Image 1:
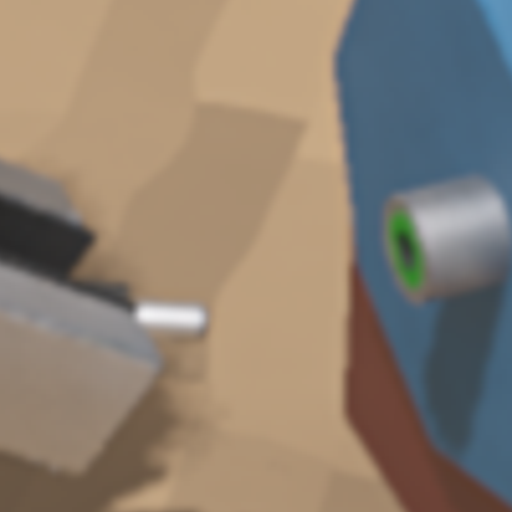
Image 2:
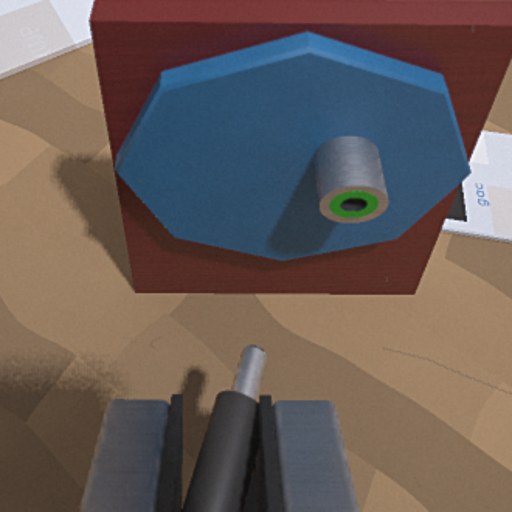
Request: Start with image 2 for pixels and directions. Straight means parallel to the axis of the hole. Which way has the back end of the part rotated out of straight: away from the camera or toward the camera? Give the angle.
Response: Toward the camera, 10°

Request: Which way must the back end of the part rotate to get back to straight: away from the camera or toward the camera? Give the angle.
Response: Away from the camera, 10°

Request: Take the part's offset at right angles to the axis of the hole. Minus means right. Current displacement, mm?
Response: 23.1 mm

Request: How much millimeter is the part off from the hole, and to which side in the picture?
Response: 23.1 mm to the left

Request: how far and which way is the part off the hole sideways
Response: 23.1 mm left

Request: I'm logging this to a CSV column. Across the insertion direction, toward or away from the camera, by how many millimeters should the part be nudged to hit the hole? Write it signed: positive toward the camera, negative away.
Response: 19.8

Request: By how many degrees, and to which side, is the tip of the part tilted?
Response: 16° to the right

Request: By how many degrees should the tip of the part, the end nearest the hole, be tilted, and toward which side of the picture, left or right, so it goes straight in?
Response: 16° to the left
